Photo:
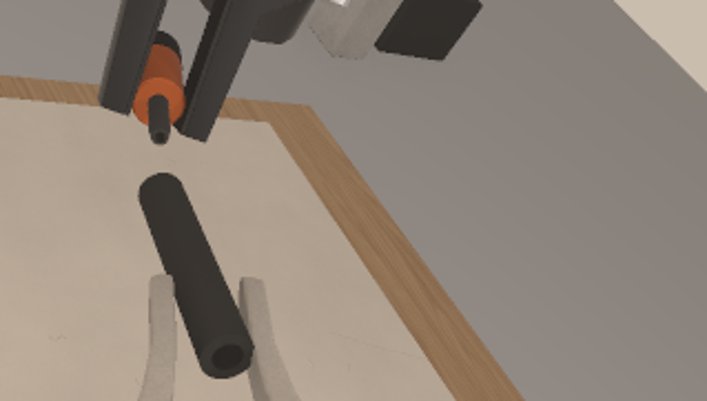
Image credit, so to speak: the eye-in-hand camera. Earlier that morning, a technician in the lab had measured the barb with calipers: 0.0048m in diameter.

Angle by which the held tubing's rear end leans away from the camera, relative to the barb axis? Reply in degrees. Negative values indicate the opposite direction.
1

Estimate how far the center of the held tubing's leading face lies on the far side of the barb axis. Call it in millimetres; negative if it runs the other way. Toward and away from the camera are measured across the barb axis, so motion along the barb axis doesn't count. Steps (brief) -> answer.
Leading end at (160, 192), barb at (160, 137)
Gap along the axis ≈ 17.2 mm
Pushed straight on, it lands at (158, 150)
Its miss has a component of 13.3 px further from the camera
Scale that way ≈ 4.34 px/mm
Offset = 13.3 / 4.34 = 3.1 mm
Answer: 3.1

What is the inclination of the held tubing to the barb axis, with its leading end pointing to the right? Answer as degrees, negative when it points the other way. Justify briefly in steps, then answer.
Leading end at (160, 192)
50 mm back along its center line: (226, 353)
If it were straight, that would be at (168, 356)
The difference has a component of 57.9 px to the right
At about 6.39 px/mm, that's 57.9 / 6.39 = 9.1 mm
Its rear end leans asin(9.1 / 50) = 10° that way, so its leading end points to the left
Answer: -10

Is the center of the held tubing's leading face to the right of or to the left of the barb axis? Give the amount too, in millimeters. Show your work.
Leading end at (160, 192), barb at (160, 137)
Gap along the axis ≈ 17.2 mm
Pushed straight on, it lands at (158, 150)
Its miss has a component of 2.2 px to the left
Scale that way ≈ 4.79 px/mm
Offset = 2.2 / 4.79 = 0.5 mm
Answer: left, 0.5 mm

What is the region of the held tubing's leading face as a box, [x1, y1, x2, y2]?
[137, 172, 183, 212]

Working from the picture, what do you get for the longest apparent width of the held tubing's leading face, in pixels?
46 px

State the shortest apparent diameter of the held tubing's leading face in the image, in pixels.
39 px

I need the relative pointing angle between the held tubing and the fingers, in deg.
11 deg

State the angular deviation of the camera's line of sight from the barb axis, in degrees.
27 deg

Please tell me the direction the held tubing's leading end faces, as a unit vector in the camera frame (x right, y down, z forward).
[-0.25, -0.62, 0.74]
